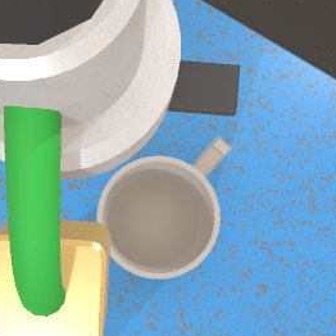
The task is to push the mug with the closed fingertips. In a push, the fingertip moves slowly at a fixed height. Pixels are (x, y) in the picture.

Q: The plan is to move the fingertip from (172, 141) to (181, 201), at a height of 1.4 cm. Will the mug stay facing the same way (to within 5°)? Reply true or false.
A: false
